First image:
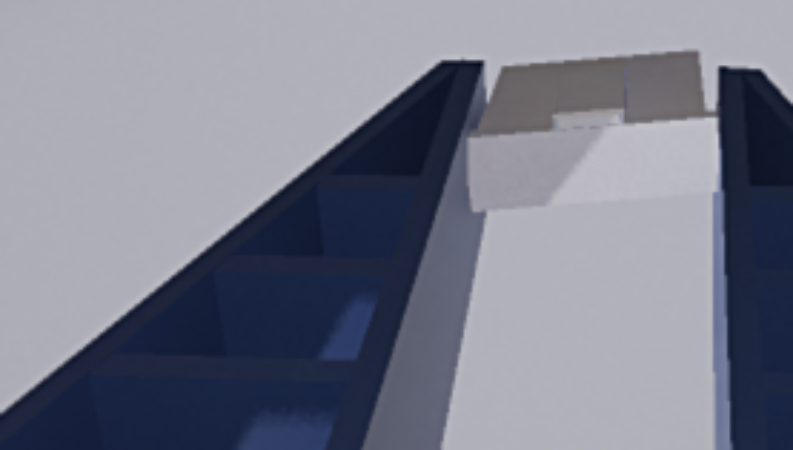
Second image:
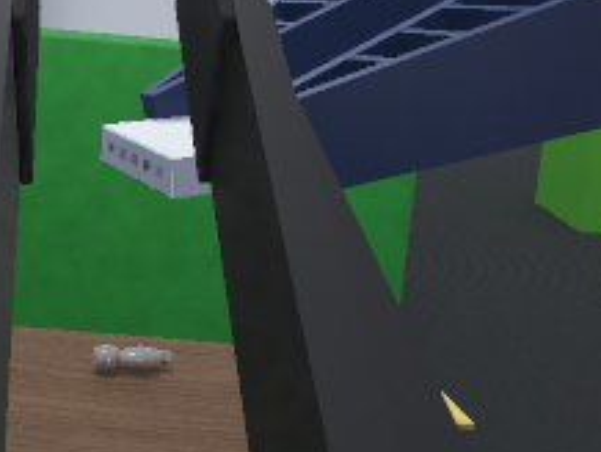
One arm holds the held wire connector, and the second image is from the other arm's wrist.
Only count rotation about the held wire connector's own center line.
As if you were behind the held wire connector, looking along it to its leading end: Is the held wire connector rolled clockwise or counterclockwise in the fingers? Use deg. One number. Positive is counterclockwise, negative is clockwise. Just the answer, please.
6.3
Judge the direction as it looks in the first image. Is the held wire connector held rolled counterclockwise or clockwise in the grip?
Counterclockwise
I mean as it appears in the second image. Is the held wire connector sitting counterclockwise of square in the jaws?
No
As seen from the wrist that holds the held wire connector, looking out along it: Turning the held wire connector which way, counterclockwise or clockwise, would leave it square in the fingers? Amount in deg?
6.3° clockwise
